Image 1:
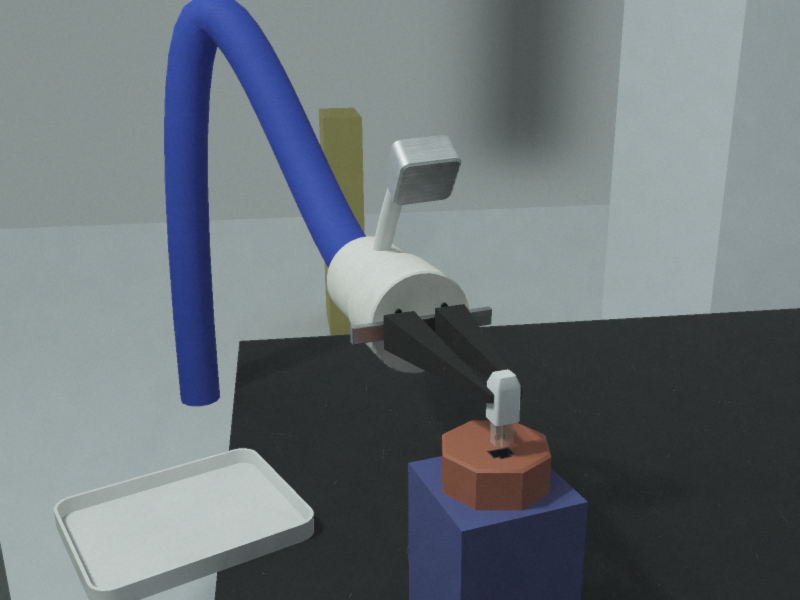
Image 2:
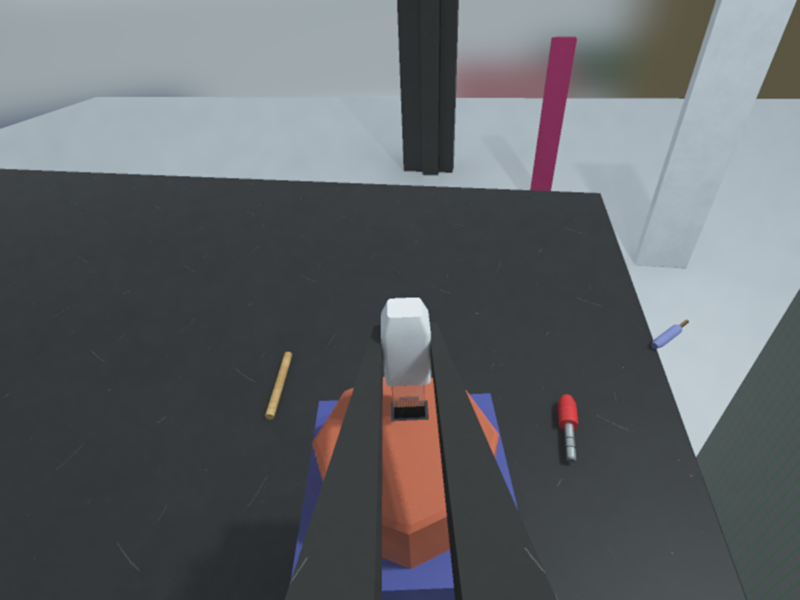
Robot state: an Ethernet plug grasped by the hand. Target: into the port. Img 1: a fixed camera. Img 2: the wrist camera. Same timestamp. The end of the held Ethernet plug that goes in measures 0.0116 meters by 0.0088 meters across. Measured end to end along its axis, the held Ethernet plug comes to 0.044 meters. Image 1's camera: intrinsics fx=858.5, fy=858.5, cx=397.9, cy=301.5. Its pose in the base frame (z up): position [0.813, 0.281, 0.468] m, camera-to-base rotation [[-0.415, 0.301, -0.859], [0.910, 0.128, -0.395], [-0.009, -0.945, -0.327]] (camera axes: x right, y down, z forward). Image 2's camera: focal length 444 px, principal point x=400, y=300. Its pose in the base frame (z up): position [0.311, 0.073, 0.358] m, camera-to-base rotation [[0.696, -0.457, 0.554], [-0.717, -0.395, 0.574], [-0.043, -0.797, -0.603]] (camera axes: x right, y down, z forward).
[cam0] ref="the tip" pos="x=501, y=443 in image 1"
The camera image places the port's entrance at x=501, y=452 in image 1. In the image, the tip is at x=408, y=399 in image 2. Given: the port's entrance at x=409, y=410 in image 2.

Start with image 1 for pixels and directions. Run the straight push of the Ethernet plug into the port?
Yes. It's lined up and straight, so push it straight in.
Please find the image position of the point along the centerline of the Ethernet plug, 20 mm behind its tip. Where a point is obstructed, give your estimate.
x=502, y=411
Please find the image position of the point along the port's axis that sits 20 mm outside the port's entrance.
x=502, y=421
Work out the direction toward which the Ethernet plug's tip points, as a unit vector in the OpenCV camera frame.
[0.01, 0.94, 0.33]
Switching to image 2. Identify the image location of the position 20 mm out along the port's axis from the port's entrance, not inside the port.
x=407, y=373
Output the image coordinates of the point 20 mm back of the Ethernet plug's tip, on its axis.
x=406, y=361
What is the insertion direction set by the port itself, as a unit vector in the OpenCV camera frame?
[0.04, 0.80, 0.60]
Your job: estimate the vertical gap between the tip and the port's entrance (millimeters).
6
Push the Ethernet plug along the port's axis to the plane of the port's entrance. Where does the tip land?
x=409, y=410
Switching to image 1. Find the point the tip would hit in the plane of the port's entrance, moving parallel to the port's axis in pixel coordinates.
x=501, y=452
